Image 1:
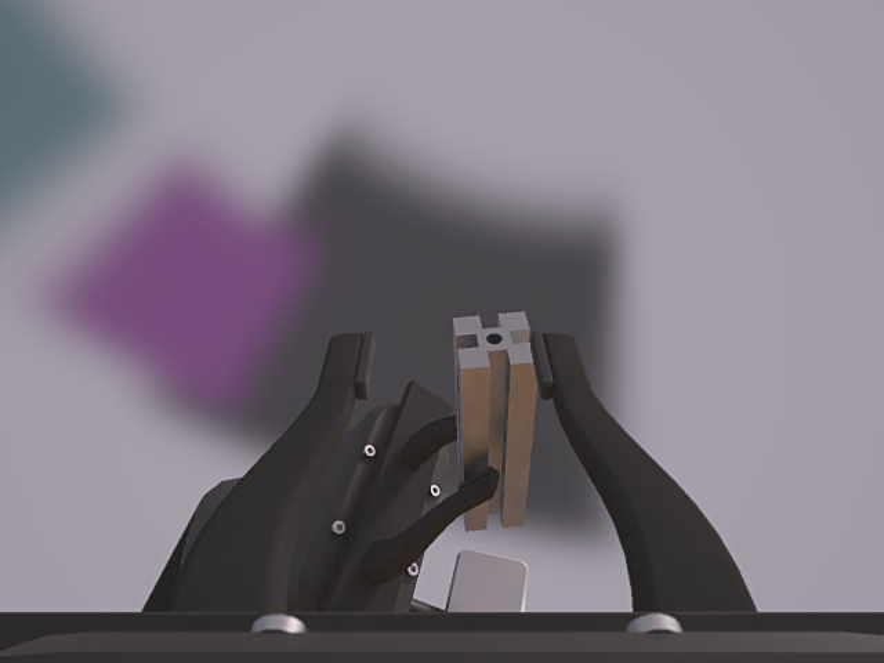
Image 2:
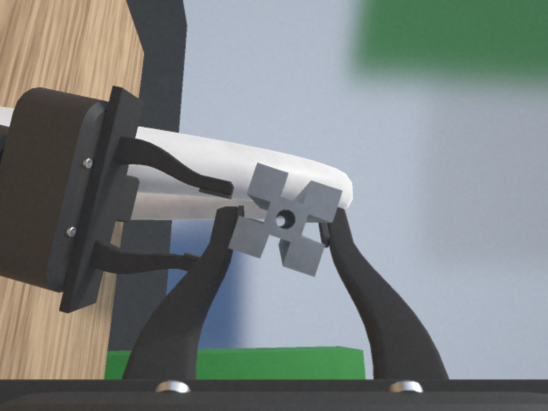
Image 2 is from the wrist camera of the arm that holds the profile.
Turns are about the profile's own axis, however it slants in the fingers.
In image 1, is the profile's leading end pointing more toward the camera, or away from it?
Toward

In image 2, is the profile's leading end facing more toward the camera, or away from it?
Away

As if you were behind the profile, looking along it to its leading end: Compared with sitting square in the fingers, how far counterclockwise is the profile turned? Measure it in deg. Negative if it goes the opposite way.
-18
